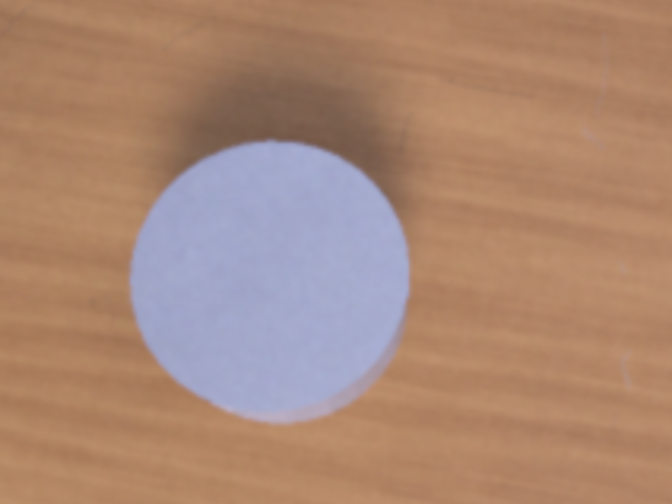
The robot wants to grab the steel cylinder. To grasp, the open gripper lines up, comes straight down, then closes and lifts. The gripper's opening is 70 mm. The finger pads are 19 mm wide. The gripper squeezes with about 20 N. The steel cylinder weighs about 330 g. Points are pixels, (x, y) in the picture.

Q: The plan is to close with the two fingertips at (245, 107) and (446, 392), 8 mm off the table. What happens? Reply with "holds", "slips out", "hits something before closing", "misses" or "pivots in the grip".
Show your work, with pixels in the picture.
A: Way in: clear.
The fingers overlap it by 13 mm from their tips.
Width at the pads: 47 mm
Once gripped, the pads press on it about 15° from head-on.
Weight: about 330 g
Center of mass: (277, 286), 15 mm horizontally from the middle of where it's gripped
The pads can hold that.
Answer: holds
